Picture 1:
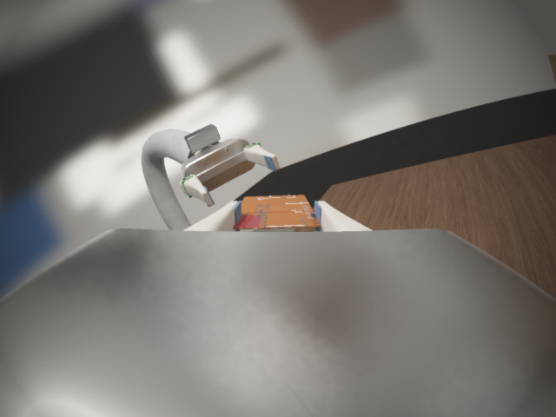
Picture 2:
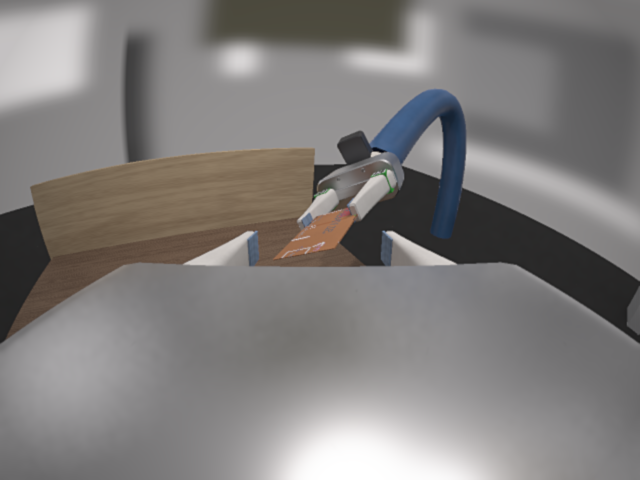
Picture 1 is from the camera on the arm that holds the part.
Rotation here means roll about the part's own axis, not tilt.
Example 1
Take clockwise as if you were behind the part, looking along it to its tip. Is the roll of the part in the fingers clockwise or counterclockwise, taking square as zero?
Counterclockwise
